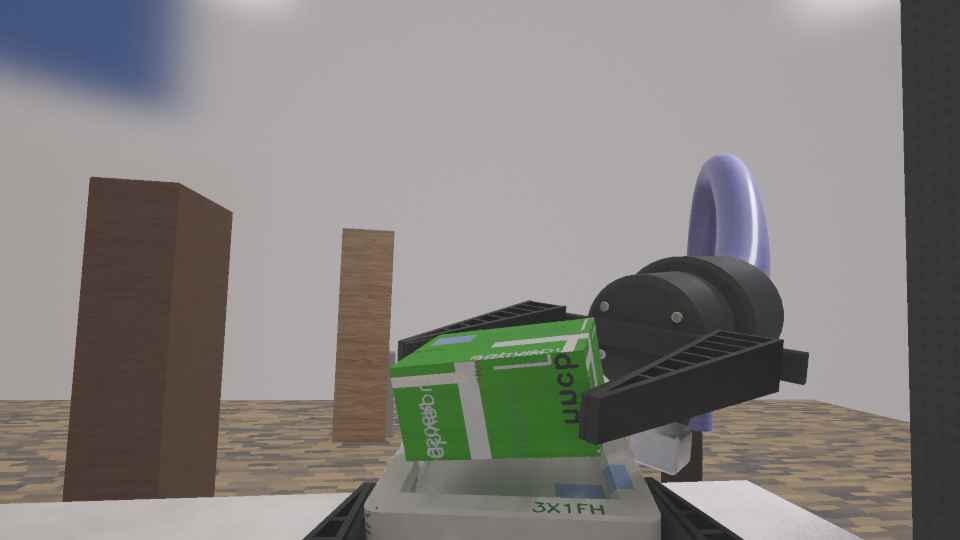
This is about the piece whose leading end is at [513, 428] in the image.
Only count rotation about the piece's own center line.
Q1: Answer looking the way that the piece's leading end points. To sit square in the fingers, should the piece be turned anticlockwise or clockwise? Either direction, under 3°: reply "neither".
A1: clockwise
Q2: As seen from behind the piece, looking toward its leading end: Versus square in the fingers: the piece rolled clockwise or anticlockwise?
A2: anticlockwise
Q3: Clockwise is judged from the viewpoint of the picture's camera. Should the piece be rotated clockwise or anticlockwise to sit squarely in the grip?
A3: clockwise
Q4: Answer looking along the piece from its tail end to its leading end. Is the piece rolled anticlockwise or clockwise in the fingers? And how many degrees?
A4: 25° anticlockwise
